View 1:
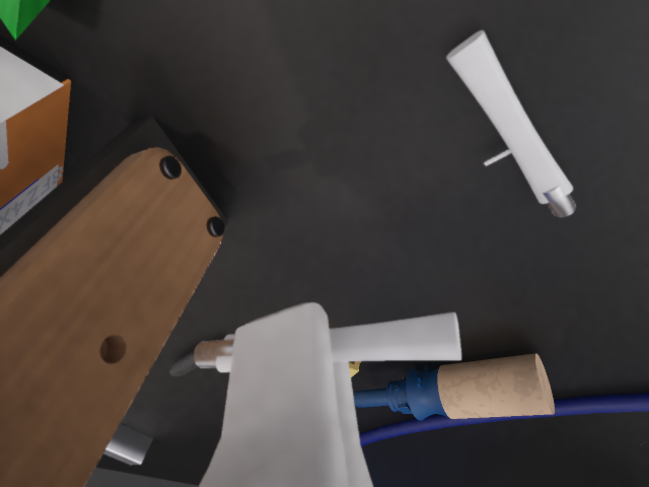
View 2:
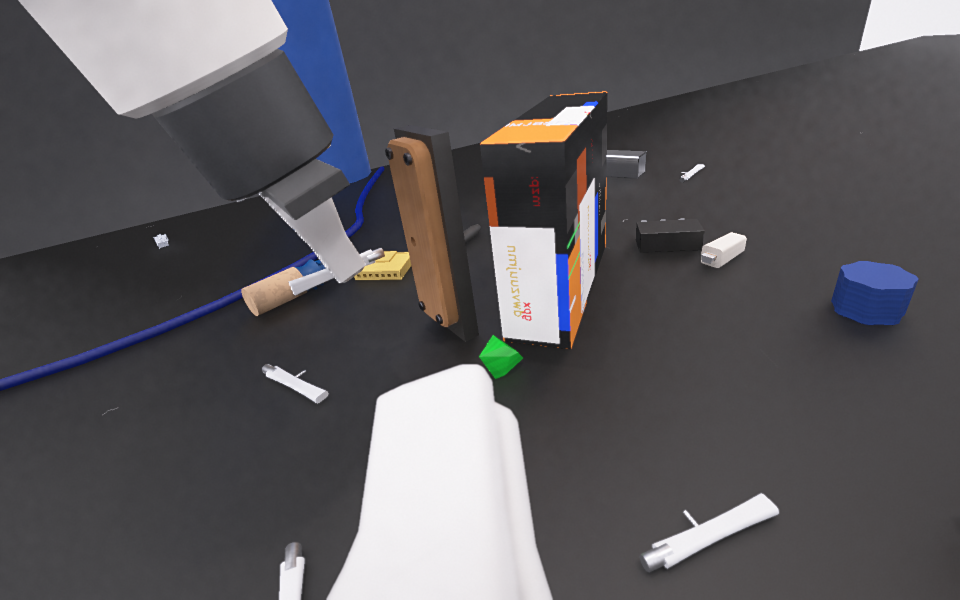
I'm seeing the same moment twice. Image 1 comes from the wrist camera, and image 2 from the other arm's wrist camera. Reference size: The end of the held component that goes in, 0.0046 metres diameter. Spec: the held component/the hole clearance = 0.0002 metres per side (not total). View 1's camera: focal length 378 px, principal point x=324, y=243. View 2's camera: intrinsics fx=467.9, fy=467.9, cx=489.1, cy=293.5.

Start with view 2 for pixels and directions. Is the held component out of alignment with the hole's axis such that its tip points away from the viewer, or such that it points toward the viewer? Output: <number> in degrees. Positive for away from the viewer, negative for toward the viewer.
-1

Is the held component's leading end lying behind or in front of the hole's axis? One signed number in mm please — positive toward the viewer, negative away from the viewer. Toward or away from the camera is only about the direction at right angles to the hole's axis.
-7.7

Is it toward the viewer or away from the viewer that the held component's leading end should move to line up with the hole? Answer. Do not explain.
toward

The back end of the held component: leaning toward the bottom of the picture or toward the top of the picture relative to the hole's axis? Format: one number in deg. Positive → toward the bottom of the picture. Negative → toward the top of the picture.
2

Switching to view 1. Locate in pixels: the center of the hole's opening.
x=113, y=349

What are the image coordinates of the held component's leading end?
x=202, y=354

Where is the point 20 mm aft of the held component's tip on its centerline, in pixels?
x=303, y=347

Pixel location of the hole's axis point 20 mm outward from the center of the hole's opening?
x=201, y=345

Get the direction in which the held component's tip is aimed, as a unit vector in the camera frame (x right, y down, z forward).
[-0.91, 0.17, 0.38]

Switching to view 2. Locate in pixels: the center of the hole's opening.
x=413, y=241

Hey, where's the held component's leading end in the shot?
x=382, y=252

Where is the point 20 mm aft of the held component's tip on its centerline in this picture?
x=342, y=268

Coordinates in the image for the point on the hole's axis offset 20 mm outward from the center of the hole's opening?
x=374, y=255

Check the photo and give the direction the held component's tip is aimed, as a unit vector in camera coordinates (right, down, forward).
[0.81, -0.40, 0.44]

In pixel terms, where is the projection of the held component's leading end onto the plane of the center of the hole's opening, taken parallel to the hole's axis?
x=407, y=243

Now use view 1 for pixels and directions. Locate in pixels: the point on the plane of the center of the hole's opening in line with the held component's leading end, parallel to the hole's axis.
x=149, y=356
